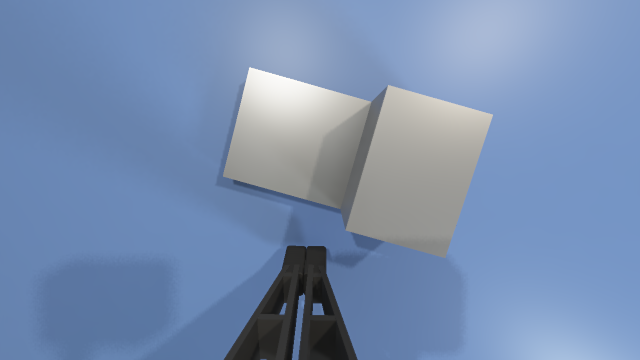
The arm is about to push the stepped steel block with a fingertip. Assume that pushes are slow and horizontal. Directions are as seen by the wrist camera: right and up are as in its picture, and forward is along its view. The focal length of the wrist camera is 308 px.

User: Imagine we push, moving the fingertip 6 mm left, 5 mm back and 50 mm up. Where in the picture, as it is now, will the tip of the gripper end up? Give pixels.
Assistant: [294, 166]

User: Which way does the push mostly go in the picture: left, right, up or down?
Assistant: up

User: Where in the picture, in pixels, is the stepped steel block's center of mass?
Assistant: [366, 159]

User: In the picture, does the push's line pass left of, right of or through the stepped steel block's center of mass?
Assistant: Left of it

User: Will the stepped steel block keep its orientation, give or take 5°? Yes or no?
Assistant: No

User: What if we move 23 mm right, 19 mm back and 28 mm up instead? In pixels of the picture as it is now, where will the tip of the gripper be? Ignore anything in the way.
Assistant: [350, 209]
